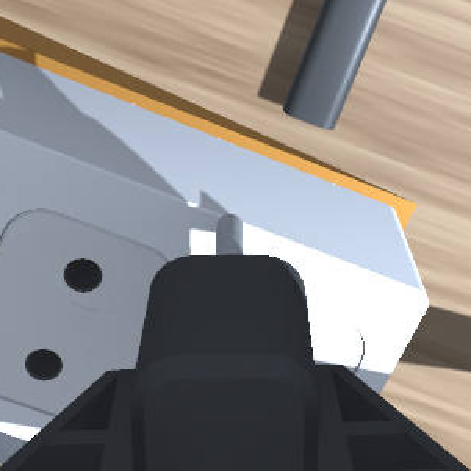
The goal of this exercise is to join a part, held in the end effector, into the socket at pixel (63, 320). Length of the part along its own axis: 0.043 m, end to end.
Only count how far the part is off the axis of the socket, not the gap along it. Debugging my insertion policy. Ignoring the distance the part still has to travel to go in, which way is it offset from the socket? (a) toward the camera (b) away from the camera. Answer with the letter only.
a
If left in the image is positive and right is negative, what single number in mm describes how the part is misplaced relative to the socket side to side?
-26.8 mm
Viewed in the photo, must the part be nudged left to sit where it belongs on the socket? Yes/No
Yes
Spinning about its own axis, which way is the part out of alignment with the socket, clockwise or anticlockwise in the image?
It's out anticlockwise.
